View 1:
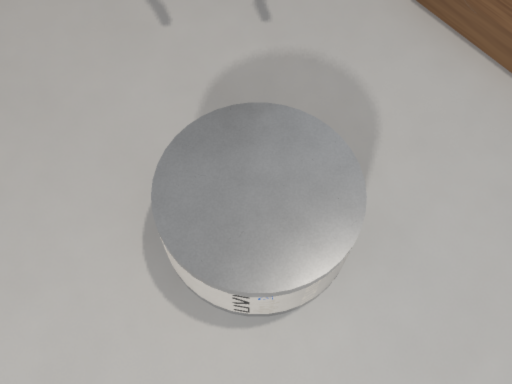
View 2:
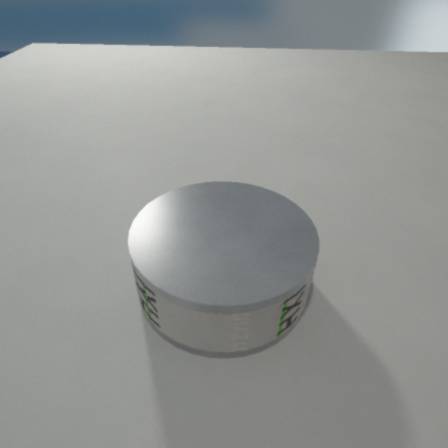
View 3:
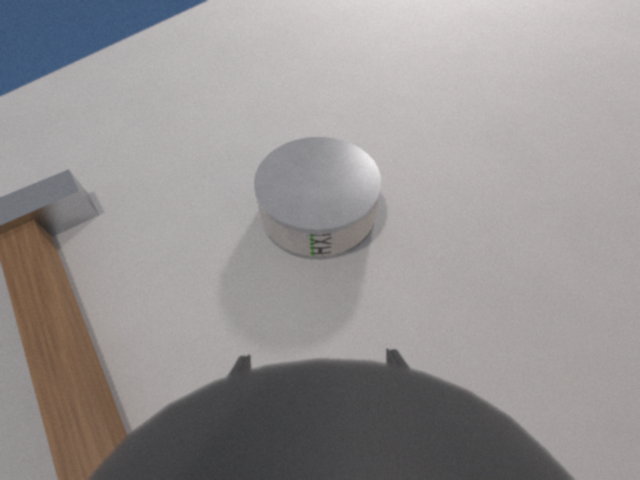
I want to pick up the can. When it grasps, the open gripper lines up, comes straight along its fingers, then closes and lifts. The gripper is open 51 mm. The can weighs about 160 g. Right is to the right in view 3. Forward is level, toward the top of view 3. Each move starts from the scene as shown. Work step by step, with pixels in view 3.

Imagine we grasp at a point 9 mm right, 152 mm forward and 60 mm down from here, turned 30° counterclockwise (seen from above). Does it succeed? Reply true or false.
Open fingertips: [302, 193] and [358, 166]
Their height above the table: 11 mm
Way in: a finger hits the can at [318, 191].
Answer: false

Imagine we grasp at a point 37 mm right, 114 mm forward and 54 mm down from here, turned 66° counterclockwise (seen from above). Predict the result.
Open fingertips: [361, 241] and [383, 187]
Their height above the table: 17 mm
Way in: clear.
The fingers overlap it by 5 mm from their tips.
They only catch its edge, so the first finger pushes it aside.
Answer: A finger catches its edge, and pushes it aside.

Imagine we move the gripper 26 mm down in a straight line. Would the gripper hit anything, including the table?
Path of the gripper's tip: [318, 358] to [319, 375]
Height above the table: 71 mm to 45 mm
Nothing is in the way.
Answer: No
